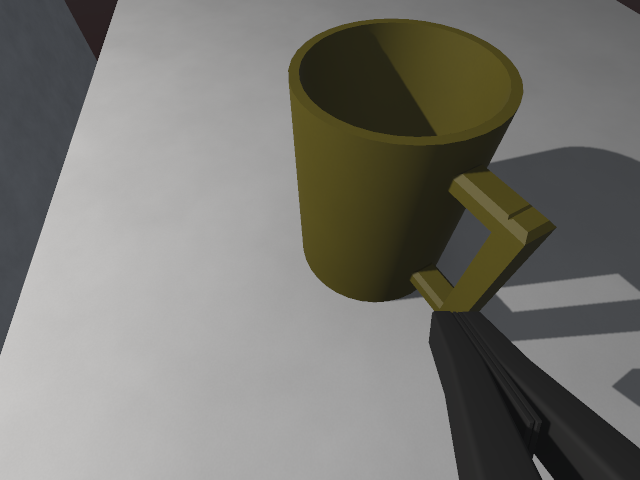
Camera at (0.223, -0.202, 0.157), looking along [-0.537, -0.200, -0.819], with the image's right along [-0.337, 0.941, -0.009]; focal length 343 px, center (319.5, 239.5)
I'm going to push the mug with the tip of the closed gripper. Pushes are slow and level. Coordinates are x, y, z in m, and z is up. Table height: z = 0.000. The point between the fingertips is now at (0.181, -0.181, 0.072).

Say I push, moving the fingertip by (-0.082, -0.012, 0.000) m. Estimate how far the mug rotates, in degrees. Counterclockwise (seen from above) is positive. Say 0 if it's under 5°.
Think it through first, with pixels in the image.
The push goes from (454, 328) to (450, 126).
In the image, it goes mostly up.
The center of mass is at (387, 196). Projected to the push's height, it's at (400, 142).
The push's line passes right of the center of mass.
Pushing up, right of the center of mass, turns it counterclockwise.
Answer: 40

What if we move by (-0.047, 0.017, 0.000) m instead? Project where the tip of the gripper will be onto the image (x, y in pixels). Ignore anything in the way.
(527, 211)

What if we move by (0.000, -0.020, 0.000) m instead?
(377, 303)

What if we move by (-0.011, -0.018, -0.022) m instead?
(384, 303)

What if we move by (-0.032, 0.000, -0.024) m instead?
(445, 270)
